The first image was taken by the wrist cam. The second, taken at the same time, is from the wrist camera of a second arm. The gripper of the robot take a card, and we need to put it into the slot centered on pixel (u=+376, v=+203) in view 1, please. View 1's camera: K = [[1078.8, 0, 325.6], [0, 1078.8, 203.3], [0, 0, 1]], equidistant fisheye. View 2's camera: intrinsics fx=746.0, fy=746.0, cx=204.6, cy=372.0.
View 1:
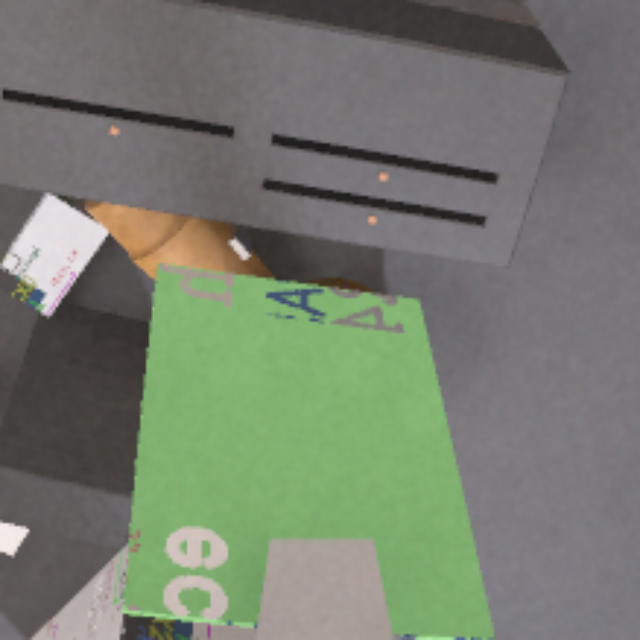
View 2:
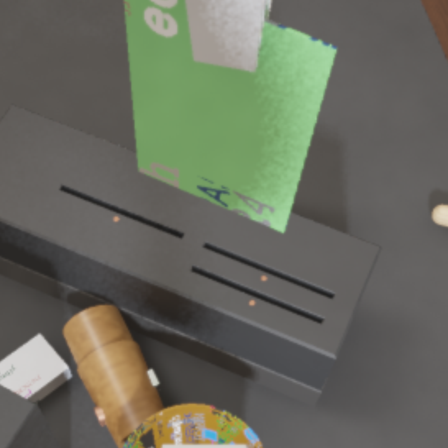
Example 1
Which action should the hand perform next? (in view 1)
Tilt the card's tail end 4.0 degrees towards the camera, pivoting on its leading end. Shift the card 21 mm right and 8 mm away from the camera. Then slide it straight in.

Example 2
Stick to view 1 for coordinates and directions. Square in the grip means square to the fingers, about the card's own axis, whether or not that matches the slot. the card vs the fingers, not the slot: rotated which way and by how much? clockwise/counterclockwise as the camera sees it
clockwise, 11.2°
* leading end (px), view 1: (290, 283)
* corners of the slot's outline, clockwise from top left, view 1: (264, 179), (486, 217), (483, 226), (262, 189)
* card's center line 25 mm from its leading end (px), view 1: (295, 361)
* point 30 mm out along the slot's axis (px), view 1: (386, 265)
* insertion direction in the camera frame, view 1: [-0.04, -0.46, 0.89]
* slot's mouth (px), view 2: (256, 293)
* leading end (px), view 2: (210, 200)
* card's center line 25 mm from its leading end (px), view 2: (214, 158)
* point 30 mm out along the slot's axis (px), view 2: (264, 254)
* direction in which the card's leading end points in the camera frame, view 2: [-0.04, 0.30, 0.95]
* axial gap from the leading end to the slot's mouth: 47 mm
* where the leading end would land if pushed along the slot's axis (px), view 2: (207, 269)
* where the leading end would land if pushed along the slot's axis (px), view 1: (288, 182)
